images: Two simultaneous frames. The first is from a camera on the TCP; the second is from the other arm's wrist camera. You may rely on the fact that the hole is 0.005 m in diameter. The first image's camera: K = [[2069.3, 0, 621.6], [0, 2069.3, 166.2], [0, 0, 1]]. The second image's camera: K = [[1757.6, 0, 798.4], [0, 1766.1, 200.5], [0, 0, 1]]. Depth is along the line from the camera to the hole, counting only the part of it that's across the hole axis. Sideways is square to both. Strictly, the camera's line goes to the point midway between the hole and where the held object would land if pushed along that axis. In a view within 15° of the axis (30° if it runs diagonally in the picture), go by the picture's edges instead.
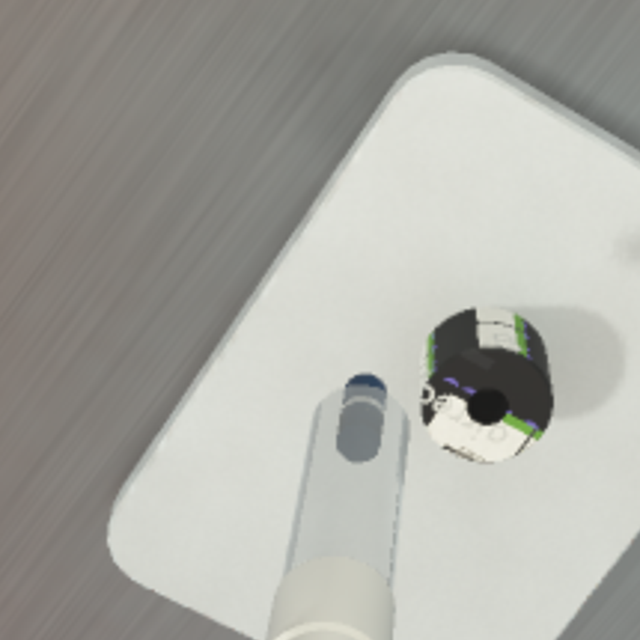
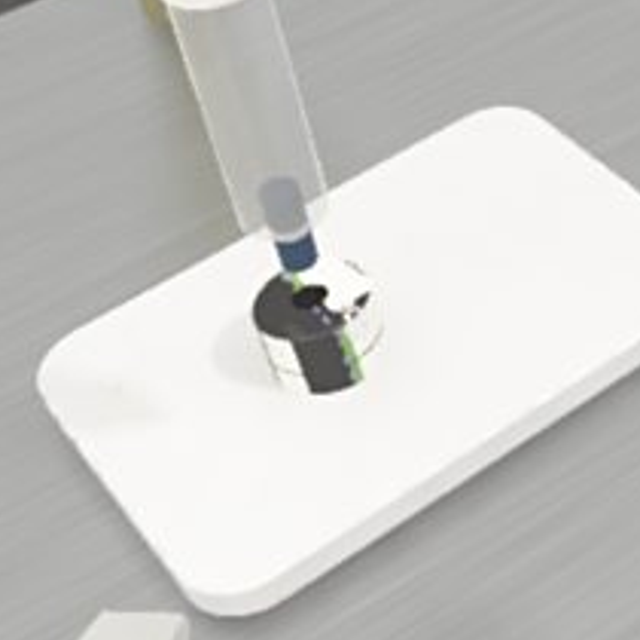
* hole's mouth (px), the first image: (487, 406)
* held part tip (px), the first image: (365, 391)
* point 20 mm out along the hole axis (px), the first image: (495, 499)
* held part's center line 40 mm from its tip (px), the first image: (332, 618)
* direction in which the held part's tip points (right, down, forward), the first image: [-0.04, -0.38, 0.92]
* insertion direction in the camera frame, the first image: [-0.10, -0.39, 0.92]
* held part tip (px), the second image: (300, 260)
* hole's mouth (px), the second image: (310, 296)
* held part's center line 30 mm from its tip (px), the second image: (233, 47)
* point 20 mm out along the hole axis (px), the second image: (266, 177)
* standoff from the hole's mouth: 22.4 mm
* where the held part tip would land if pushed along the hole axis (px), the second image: (350, 396)
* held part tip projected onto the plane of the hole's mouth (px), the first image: (368, 293)
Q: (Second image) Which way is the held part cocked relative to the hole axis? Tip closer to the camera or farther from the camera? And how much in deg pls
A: farther, 3°
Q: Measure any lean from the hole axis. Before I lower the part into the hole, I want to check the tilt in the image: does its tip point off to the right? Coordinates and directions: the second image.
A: No
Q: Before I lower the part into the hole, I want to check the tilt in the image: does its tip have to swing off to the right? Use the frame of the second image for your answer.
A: Yes
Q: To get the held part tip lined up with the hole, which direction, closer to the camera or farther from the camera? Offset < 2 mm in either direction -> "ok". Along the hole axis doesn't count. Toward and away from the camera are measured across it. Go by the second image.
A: farther
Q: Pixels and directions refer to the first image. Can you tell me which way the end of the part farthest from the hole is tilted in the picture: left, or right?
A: Left
